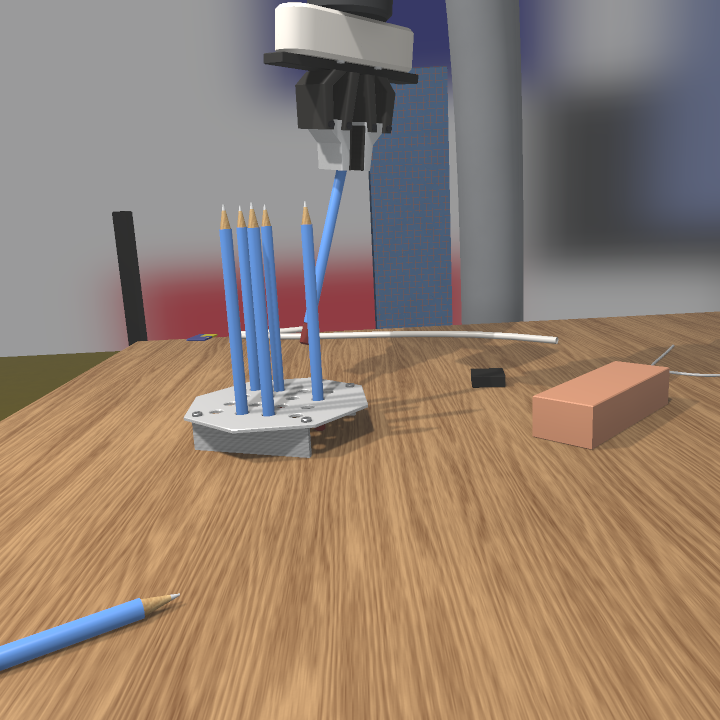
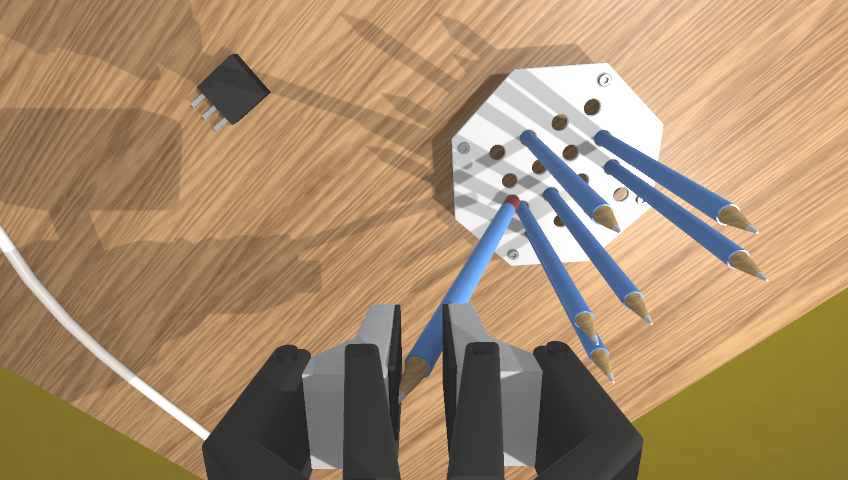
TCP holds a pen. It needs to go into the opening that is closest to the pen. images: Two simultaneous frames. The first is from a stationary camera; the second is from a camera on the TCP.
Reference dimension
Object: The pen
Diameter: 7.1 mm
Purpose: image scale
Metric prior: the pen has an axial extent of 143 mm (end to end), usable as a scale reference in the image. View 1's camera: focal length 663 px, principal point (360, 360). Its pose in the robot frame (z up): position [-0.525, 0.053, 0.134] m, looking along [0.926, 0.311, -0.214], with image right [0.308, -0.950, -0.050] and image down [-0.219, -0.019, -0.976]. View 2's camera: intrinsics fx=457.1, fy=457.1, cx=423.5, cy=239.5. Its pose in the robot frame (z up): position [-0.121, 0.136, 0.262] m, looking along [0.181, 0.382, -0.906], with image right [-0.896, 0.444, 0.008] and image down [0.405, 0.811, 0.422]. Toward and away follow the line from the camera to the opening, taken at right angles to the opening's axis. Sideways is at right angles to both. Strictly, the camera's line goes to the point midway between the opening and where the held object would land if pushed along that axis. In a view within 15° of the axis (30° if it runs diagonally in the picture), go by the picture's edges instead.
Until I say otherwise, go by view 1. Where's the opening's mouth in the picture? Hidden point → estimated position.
(303, 390)
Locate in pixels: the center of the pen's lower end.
(304, 344)
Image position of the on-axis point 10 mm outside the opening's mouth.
(302, 376)
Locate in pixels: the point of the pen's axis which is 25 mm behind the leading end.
(312, 307)
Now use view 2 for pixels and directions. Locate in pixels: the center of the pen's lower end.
(512, 200)
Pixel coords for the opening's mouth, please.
(509, 181)
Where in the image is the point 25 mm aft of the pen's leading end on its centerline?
(502, 218)
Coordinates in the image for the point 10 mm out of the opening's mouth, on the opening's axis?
(513, 186)
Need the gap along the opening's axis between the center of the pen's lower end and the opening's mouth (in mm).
31.0
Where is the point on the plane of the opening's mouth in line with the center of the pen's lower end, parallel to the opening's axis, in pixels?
(502, 181)
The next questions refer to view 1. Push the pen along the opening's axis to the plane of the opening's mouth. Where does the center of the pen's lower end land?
(307, 389)
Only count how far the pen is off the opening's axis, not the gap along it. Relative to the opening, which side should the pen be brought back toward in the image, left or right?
Left
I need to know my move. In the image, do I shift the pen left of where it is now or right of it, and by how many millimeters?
Left of it, 2.9 mm
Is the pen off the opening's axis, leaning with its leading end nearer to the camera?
yes
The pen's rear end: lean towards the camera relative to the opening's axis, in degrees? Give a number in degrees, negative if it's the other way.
-13.5
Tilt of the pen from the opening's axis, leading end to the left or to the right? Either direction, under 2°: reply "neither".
left
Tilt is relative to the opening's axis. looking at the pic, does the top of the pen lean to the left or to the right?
right
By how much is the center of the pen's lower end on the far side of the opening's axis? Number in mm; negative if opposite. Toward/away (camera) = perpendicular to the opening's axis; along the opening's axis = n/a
2.6
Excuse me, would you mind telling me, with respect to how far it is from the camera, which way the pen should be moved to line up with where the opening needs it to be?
Nearer the camera
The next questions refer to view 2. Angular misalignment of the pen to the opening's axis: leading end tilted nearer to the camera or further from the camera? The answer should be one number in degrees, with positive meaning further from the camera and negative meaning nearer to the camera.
11.5
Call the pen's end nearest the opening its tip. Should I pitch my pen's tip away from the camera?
No.
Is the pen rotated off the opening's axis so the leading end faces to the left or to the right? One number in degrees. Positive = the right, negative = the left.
17.5
